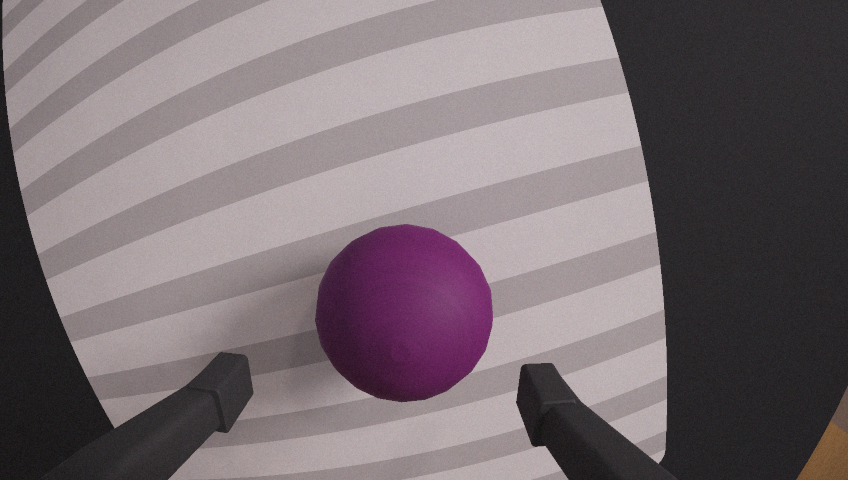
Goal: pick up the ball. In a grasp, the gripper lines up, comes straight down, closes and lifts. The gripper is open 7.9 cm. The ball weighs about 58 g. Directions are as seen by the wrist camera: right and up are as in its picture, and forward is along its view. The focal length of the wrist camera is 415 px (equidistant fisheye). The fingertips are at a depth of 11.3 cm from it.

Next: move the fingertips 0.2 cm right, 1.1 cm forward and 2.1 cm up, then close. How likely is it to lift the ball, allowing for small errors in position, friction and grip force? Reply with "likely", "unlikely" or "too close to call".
too close to call
